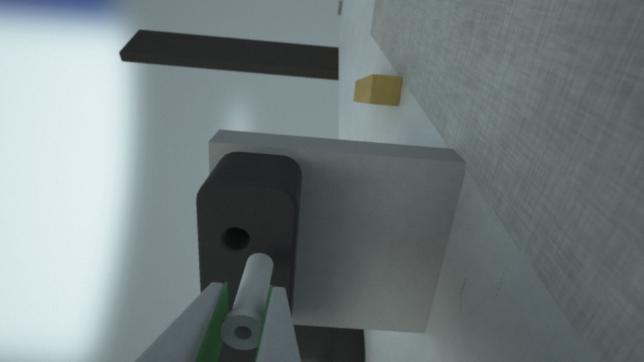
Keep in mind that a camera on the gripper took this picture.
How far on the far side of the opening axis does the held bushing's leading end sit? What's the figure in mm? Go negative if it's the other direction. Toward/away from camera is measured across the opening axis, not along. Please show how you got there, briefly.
Tip at (260, 264), opening at (236, 240)
Gap along the axis ≈ 6.1 mm
Pushed straight in, it lands at (262, 252)
Its miss has a component of 5.0 px farther from the camera
Scale that way ≈ 2.67 px/mm
Offset = 5.0 / 2.67 = 1.9 mm
Answer: 1.9
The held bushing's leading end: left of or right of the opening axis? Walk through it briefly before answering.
Tip at (260, 264), opening at (236, 240)
Gap along the axis ≈ 6.1 mm
Pushed straight in, it lands at (262, 252)
Its miss has a component of 29.1 px right
Scale that way ≈ 3.19 px/mm
Offset = 29.1 / 3.19 = 9.1 mm
Answer: Right
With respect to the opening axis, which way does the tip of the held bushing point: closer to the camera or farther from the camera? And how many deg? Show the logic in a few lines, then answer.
Tip at (260, 264)
20 mm back along its center line: (248, 310)
If it were straight, that would be at (248, 310)
The difference has a component of 0.0 px farther from the camera
At about 3.06 px/mm, that's 0.0 / 3.06 = 0.0 mm
Its tail end leans asin(0.0 / 20) = 0° that way
Answer: 0 deg
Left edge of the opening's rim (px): (223, 236)
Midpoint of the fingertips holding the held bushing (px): (248, 305)
